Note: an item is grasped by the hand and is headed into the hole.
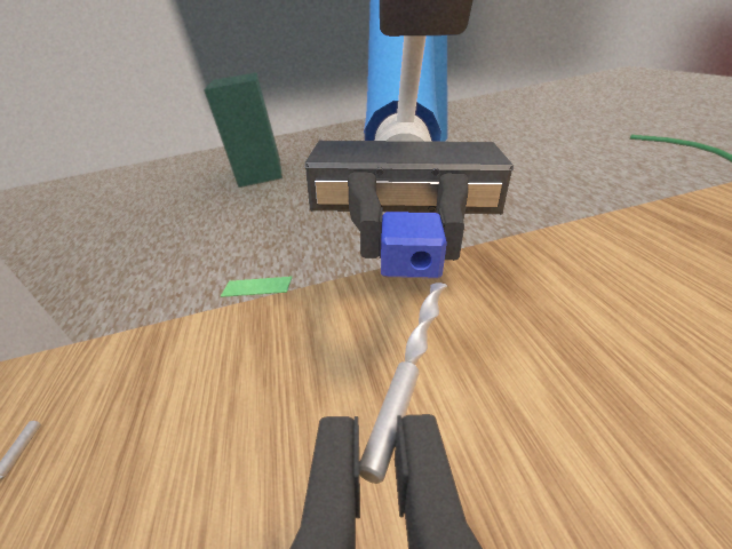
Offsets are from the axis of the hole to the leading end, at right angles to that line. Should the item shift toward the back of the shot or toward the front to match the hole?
Toward the front
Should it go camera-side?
Yes.
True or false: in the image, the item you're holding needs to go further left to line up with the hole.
True
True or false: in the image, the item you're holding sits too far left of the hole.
False
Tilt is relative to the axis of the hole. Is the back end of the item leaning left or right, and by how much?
Left, 19°
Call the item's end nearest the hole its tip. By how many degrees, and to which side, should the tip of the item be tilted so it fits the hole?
19° to the left
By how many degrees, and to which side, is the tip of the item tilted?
19° to the right
